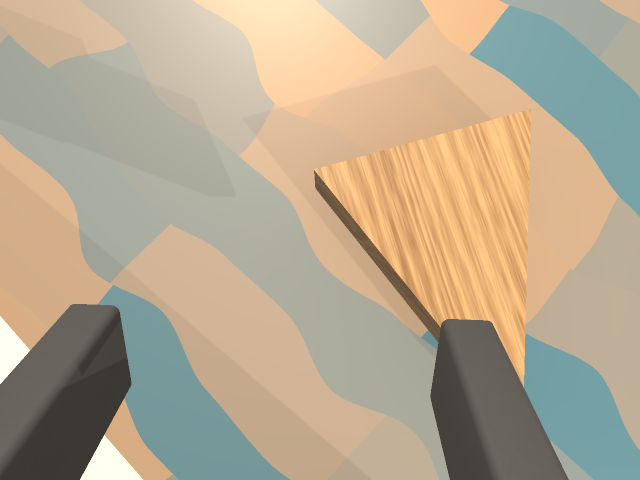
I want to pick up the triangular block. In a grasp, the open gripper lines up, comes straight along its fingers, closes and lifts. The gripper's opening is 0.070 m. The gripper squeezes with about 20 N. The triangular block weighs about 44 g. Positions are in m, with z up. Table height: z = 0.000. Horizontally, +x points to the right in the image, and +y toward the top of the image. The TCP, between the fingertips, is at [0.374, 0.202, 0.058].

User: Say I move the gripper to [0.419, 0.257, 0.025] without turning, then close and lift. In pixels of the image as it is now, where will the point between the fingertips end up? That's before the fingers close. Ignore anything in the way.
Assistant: [434, 164]

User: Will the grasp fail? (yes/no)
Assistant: yes
